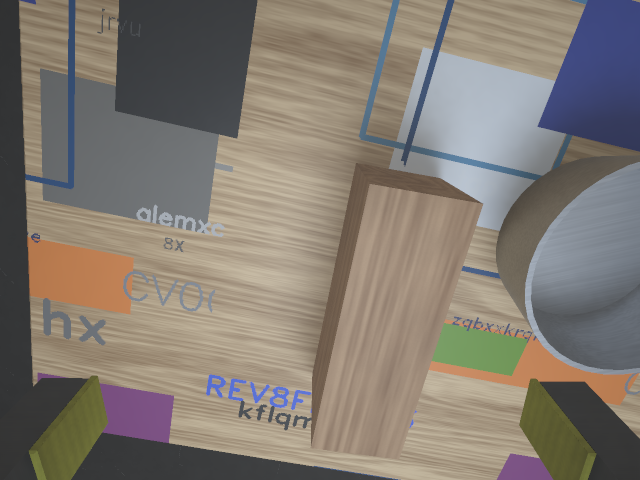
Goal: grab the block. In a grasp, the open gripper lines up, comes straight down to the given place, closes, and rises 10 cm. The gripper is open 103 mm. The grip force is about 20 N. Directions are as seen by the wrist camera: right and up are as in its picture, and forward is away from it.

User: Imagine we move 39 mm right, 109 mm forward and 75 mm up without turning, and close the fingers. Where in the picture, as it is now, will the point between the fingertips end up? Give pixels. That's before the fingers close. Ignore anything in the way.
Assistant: (390, 172)

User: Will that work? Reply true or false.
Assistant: false

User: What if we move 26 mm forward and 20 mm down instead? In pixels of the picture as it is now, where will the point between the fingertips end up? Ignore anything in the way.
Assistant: (316, 428)

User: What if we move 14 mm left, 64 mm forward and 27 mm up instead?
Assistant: (283, 271)
